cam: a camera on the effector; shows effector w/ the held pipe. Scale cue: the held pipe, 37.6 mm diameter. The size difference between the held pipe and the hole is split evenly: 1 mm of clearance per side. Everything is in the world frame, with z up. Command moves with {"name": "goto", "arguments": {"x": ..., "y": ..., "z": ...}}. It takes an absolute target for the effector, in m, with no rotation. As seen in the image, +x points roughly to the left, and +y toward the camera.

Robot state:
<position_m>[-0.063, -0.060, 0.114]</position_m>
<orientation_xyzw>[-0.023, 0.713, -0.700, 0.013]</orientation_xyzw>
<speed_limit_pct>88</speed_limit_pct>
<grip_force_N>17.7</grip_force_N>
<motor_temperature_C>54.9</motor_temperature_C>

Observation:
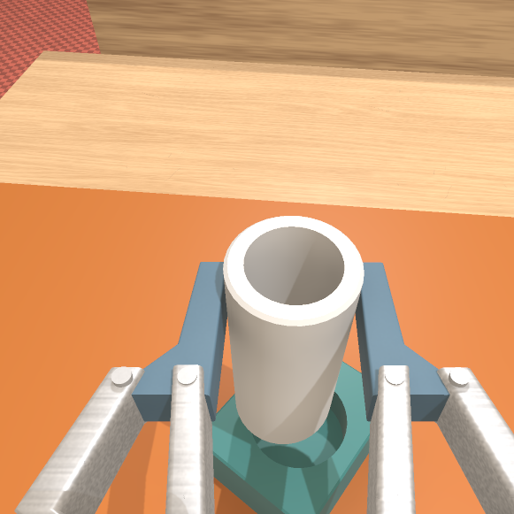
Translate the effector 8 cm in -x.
{"name": "goto", "arguments": {"x": -0.143, "y": -0.060, "z": 0.114}}
